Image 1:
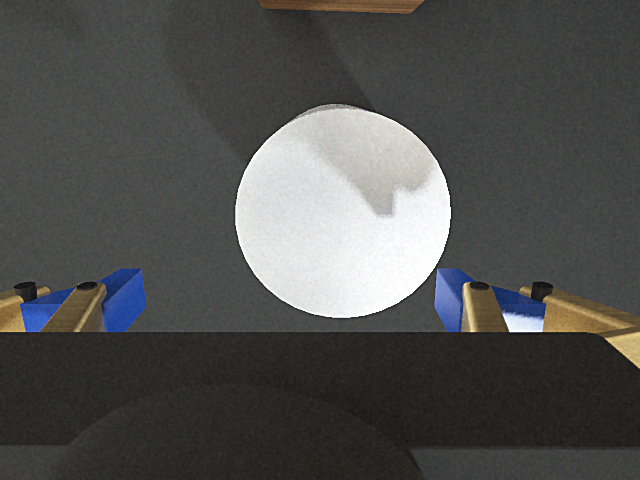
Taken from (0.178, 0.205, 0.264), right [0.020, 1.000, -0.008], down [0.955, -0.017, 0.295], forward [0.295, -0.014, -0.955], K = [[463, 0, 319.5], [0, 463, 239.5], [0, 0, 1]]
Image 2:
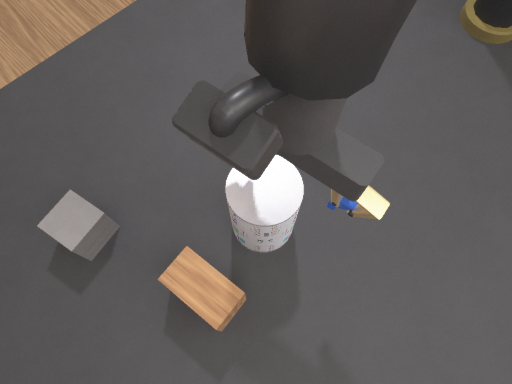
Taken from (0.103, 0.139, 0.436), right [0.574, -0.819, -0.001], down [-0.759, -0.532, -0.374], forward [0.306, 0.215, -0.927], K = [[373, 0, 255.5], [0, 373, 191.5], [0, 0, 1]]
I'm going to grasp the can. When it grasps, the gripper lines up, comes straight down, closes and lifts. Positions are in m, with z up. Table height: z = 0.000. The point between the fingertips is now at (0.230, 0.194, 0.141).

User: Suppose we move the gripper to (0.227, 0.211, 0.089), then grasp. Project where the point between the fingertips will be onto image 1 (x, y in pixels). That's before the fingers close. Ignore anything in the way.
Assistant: (342, 228)

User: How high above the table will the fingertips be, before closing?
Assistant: 0.089 m

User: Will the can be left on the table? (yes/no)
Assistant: no

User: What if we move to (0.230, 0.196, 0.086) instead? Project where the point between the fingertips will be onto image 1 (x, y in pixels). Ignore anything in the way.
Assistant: (305, 234)

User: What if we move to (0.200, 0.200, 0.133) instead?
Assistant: (308, 177)

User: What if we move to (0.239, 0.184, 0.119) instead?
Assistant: (266, 288)
